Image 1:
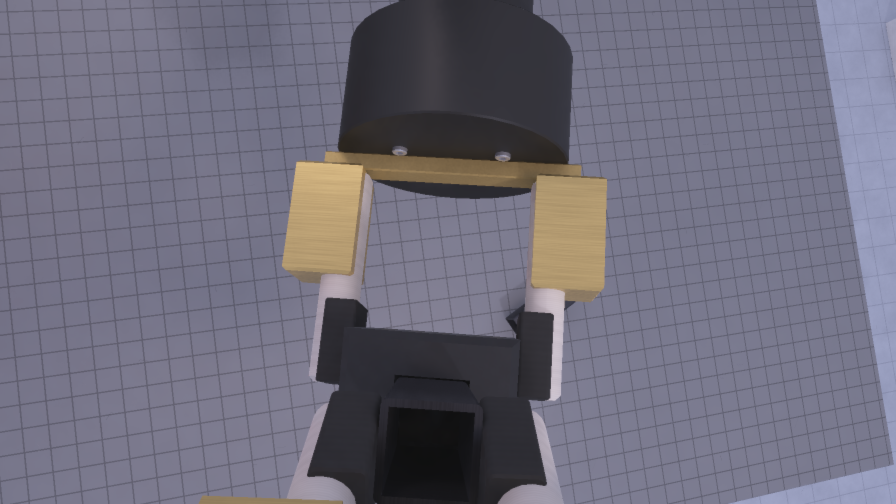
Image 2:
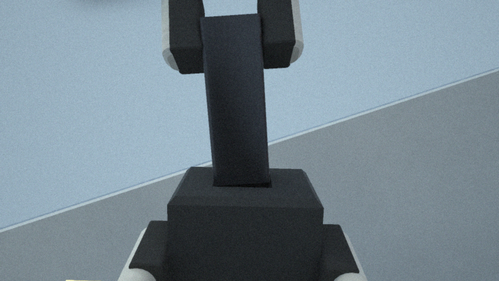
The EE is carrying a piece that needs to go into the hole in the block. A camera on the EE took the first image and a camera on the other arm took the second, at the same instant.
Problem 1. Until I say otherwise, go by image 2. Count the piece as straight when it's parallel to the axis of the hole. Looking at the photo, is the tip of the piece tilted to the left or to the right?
To the right.
